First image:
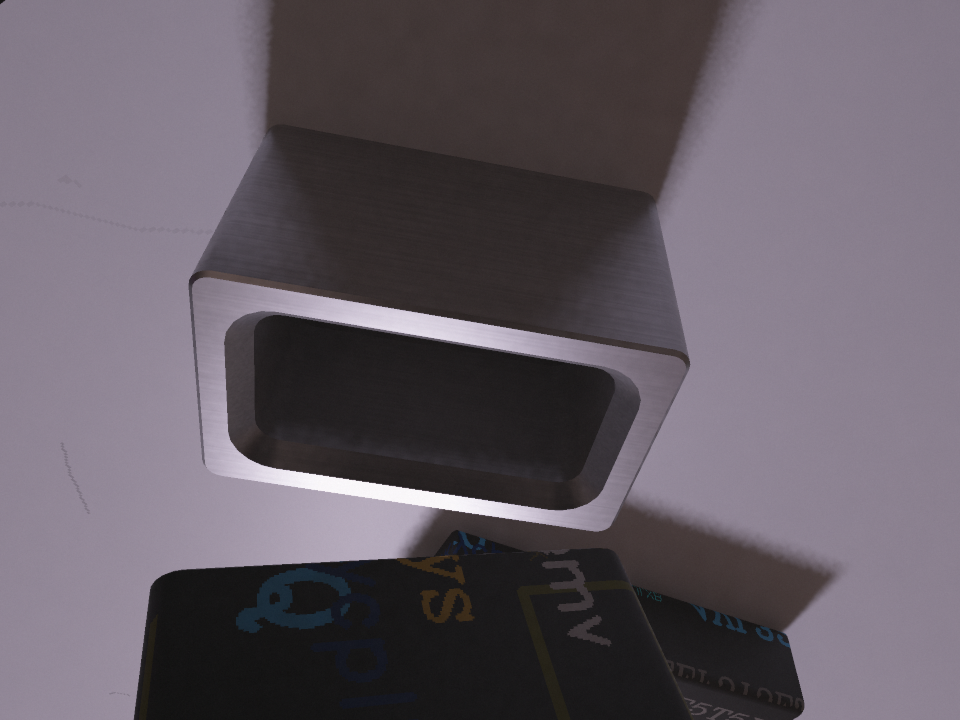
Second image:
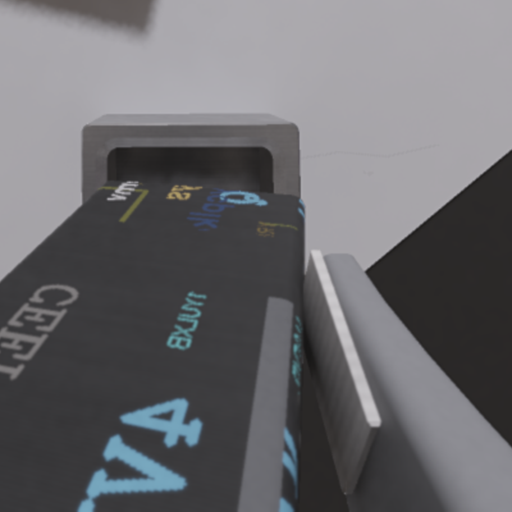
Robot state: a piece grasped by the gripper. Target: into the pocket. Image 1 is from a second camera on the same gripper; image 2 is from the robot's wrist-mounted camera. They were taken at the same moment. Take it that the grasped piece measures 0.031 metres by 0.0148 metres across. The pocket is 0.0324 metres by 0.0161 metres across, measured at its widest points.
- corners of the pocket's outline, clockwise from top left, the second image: (105,148), (274,147), (276,233), (106,232)
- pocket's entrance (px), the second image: (190,190)
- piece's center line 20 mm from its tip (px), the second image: (165,305)
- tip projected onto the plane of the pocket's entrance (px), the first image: (423,405)

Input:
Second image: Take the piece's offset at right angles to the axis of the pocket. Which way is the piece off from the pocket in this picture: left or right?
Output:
right

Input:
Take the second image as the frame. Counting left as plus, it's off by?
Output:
-0.7 mm

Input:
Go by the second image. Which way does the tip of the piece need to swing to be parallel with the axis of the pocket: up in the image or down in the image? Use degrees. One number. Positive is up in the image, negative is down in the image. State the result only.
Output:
-9

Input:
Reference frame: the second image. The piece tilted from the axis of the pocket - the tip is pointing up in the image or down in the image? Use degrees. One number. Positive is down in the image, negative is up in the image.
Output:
-9
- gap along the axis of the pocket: 21.7 mm
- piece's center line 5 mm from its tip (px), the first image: (402,690)
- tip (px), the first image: (392,625)
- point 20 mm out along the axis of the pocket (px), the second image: (194,217)

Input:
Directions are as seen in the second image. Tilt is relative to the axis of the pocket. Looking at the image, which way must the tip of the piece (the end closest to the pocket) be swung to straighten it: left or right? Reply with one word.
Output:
left

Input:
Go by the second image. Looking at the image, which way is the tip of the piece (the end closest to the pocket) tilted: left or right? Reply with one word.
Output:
right
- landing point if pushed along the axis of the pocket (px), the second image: (193,201)

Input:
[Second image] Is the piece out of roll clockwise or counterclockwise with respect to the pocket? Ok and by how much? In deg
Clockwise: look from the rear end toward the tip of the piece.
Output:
1° clockwise
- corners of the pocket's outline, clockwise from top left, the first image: (247,325), (624,387), (576,501), (249,451)
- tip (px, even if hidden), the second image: (198,233)
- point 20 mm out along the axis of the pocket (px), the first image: (400,620)

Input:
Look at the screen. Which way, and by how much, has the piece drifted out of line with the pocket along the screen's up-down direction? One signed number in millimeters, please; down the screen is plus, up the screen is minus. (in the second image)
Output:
+2.0 mm

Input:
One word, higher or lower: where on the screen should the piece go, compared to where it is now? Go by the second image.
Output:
higher
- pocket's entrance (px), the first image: (427,421)

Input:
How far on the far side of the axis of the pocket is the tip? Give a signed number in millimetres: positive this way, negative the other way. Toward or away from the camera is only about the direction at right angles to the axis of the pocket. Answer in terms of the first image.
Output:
-2.0

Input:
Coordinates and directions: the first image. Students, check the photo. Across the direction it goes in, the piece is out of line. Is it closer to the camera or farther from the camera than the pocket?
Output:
Closer

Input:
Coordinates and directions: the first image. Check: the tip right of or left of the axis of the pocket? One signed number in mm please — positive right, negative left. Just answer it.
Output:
-0.6

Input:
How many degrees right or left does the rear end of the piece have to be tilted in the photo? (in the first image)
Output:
14° left.

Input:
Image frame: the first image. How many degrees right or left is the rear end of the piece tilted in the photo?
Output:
14° right.
